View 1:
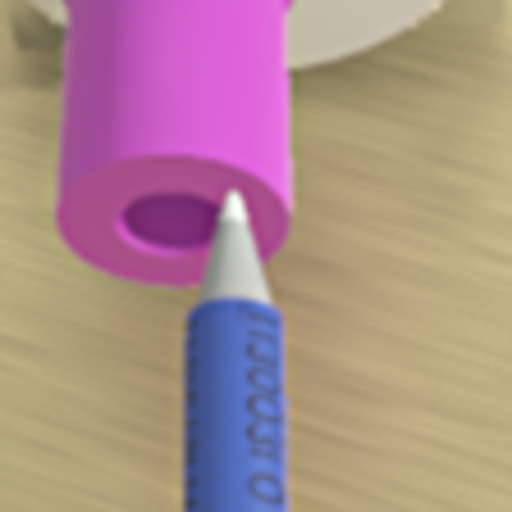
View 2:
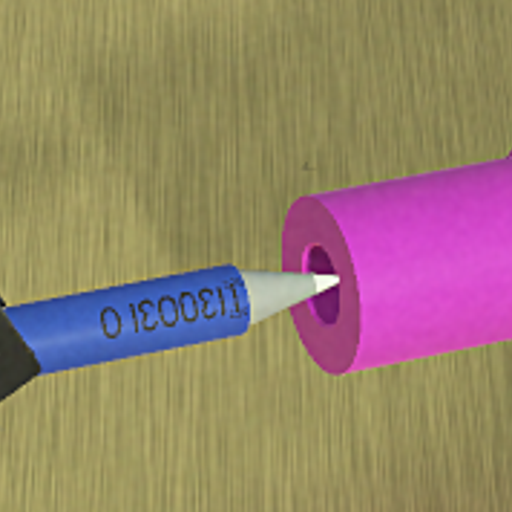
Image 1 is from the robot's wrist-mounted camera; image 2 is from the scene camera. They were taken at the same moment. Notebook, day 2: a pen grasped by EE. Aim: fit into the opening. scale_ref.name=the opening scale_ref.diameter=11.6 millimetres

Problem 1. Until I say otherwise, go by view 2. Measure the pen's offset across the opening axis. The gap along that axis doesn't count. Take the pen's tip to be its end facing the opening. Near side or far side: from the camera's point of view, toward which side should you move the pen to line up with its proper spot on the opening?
Far side

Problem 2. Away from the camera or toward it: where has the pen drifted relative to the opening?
Toward it
